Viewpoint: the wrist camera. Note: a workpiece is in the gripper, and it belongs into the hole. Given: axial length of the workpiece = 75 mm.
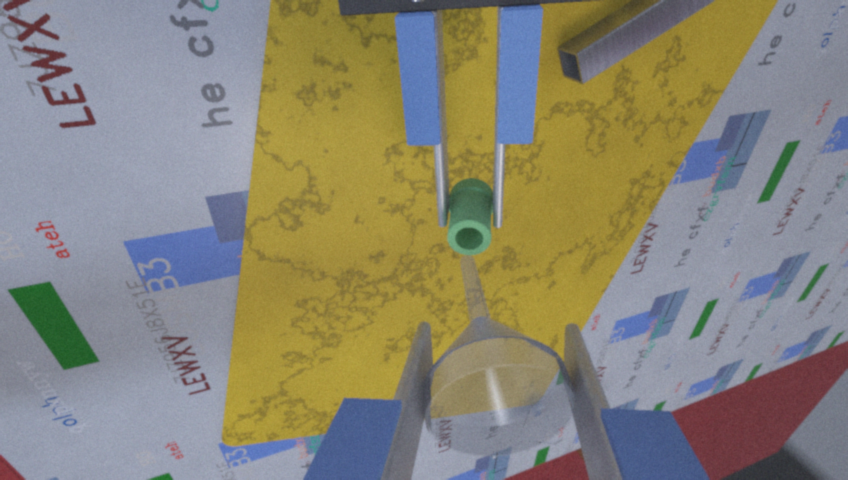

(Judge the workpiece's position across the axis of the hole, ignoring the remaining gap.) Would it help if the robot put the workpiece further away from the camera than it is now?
Yes

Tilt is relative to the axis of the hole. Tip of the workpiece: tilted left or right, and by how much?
Left by 10°

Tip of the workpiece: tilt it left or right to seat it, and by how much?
Right by 10°

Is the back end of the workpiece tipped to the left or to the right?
right

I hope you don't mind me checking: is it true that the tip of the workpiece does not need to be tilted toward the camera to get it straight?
No

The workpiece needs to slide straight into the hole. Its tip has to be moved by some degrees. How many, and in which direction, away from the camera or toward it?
3 degrees, toward the camera.
